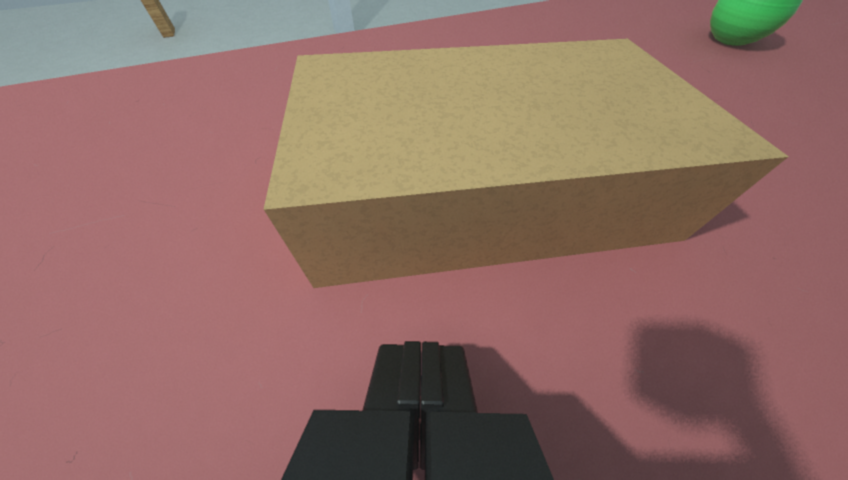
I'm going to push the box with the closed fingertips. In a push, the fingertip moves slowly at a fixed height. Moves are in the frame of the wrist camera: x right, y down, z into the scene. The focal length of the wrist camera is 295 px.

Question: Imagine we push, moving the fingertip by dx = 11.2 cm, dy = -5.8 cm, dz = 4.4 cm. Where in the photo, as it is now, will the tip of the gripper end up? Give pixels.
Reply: (643, 214)

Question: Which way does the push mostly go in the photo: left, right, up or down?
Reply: right

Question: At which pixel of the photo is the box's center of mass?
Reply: (490, 147)

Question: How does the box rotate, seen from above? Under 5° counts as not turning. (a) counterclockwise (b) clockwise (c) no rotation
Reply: a
